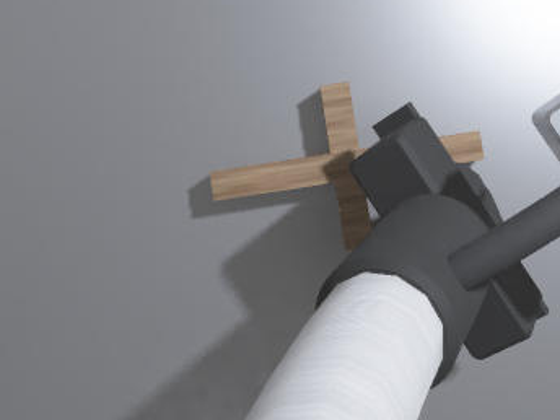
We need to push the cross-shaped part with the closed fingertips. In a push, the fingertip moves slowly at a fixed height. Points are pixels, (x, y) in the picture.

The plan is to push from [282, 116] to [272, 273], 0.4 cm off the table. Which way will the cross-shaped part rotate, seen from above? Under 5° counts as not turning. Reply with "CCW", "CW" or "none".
CCW
